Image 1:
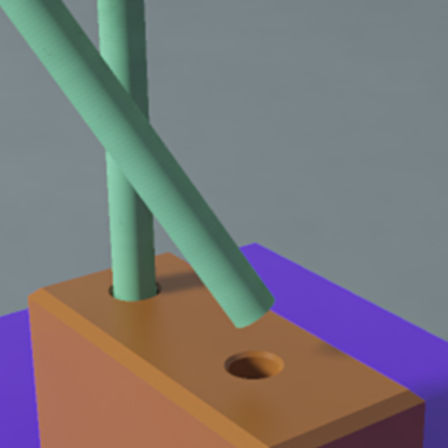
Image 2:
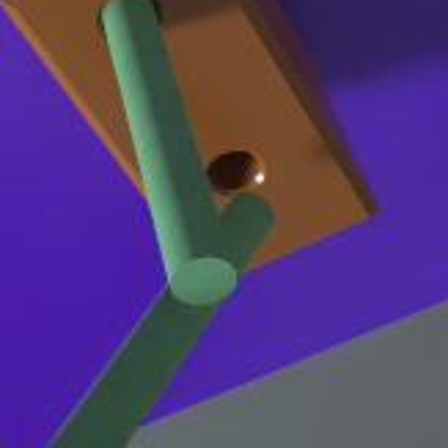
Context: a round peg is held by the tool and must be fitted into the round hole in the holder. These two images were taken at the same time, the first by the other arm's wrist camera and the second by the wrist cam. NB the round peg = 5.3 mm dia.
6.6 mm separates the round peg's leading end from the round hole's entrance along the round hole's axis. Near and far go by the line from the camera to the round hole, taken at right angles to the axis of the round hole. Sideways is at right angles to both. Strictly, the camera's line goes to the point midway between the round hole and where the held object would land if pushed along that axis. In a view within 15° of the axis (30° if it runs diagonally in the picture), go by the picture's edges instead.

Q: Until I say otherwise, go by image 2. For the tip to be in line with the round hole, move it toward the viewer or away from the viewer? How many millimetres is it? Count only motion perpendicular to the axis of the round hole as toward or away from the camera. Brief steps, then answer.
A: Image 2: tip at (250, 212), round hole at (234, 173)
Image 1: tip at (255, 312), round hole at (253, 364)
Let g be the gap along the axis, d the offset away from image 2's camera, and s the offset to the right in image 2
s ≈ 0.2 mm
In image 2 it looks 4.5 mm out along the axis: 0.68 g + 0.73 d = 4.5
In image 1 it looks 5.8 mm out along the axis: 0.88 g - 0.43 d + 0.2 s = 5.8
Solving: g = 6.6 mm, d = 0.0 mm
=> 0.0 mm
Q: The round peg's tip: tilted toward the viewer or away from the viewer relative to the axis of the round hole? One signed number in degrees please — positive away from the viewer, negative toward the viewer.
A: 20
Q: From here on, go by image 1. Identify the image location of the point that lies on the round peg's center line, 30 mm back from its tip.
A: (93, 88)
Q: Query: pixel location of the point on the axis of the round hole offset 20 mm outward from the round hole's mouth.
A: (252, 198)
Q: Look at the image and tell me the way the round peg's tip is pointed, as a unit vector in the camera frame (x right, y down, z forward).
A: [0.54, 0.78, 0.30]
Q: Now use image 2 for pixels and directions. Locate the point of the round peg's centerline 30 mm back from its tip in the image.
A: (138, 373)
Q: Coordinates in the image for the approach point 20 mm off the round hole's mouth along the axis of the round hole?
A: (278, 302)
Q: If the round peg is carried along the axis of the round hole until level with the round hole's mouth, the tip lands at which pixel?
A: (236, 173)
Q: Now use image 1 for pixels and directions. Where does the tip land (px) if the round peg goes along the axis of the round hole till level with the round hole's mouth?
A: (255, 364)
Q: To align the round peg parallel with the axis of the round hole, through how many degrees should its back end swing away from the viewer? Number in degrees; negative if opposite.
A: -5
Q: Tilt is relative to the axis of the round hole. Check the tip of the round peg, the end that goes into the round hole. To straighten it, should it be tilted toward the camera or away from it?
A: Away from it
